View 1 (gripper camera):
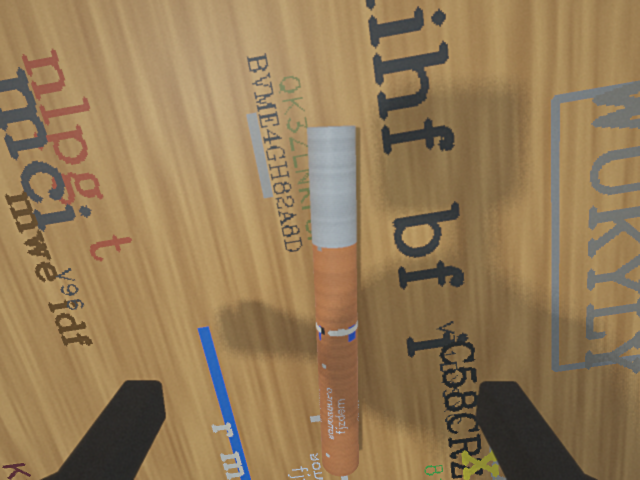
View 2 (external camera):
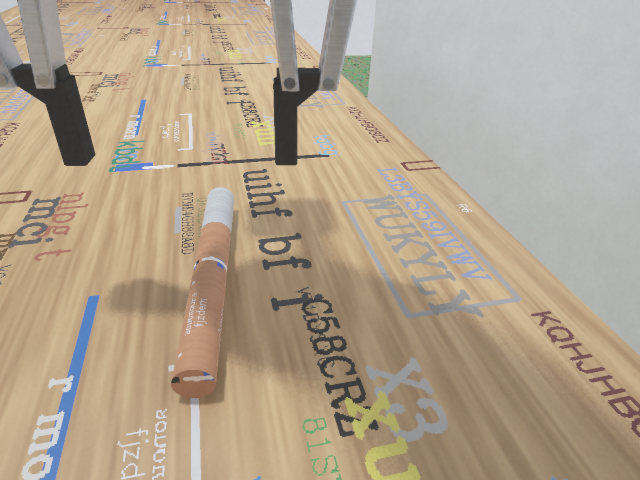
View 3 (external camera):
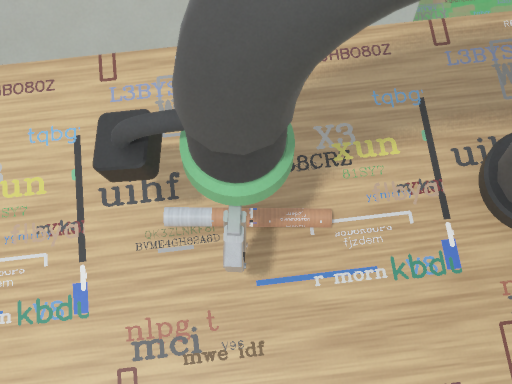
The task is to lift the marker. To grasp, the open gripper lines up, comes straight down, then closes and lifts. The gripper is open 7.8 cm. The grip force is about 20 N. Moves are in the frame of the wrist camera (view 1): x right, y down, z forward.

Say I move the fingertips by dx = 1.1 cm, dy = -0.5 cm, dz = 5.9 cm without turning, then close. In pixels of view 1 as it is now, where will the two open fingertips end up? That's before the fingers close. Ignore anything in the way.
(249, 329) and (446, 329)

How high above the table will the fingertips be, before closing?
0.5 cm

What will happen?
It's held firmly, and lifts cleanly.
